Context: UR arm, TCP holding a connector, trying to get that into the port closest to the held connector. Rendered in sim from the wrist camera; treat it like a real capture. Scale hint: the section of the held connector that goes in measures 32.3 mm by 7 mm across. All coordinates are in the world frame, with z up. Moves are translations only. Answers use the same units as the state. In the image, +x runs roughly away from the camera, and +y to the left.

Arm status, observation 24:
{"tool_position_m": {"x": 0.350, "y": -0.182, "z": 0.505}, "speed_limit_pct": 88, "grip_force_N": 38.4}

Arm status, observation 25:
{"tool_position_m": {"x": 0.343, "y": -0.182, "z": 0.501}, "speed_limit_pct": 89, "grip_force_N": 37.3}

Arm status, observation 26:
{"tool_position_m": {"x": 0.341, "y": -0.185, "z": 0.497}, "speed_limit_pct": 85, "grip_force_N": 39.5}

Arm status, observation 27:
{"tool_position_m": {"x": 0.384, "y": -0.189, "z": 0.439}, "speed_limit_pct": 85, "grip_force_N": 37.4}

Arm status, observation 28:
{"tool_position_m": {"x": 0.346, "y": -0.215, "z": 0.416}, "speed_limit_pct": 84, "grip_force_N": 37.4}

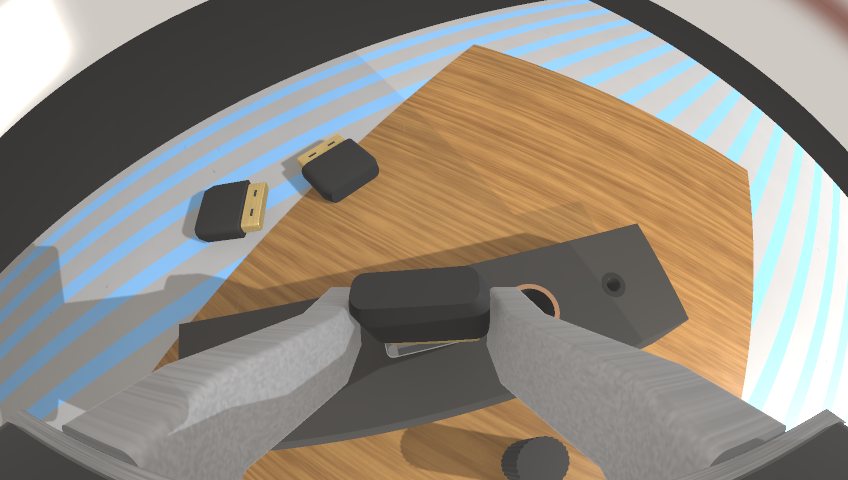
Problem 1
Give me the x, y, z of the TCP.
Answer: {"x": 0.346, "y": -0.215, "z": 0.416}
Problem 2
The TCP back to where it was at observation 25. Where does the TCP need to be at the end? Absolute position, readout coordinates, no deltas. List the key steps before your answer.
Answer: Now at {"x": 0.346, "y": -0.215, "z": 0.416}
Move by {"x": -0.003, "y": 0.033, "z": 0.085}
x: 0.346 - 0.003 = 0.343
y: -0.215 + 0.033 = -0.182
z: 0.416 + 0.085 = 0.501
So: {"x": 0.343, "y": -0.182, "z": 0.501}
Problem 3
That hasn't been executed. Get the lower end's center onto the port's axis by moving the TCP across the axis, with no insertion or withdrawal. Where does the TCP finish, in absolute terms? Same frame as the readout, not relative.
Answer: {"x": 0.346, "y": -0.214, "z": 0.416}
